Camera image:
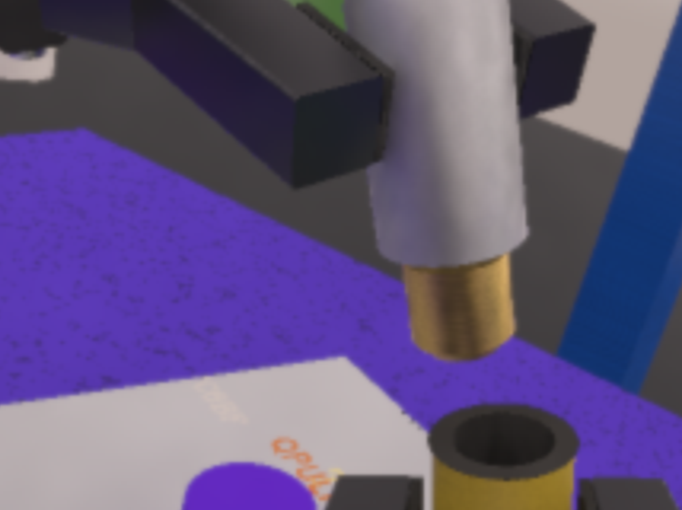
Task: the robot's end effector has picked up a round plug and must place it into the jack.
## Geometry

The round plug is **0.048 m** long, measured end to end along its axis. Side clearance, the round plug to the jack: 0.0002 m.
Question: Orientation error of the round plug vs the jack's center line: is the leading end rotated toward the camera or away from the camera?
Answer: away
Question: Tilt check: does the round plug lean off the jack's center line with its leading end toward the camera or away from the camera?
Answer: away
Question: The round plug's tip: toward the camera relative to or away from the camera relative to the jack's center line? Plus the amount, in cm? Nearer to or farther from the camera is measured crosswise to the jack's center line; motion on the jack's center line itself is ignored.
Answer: away, 0.32 cm
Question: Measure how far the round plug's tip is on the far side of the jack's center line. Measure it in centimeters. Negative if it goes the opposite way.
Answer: +0.32
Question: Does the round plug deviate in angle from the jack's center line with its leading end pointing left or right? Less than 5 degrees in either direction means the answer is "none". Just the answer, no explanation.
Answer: right
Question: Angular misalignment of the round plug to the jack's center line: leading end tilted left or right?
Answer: right
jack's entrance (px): (503, 438)
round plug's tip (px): (464, 345)
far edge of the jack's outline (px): (502, 413)
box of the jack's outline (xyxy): [451, 413, 555, 466]
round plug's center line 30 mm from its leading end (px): (436, 100)
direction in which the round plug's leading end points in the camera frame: [0.10, 0.91, 0.39]
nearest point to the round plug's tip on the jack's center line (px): (505, 356)
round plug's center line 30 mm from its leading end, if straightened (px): (466, 96)
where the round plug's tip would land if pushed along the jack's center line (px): (464, 425)
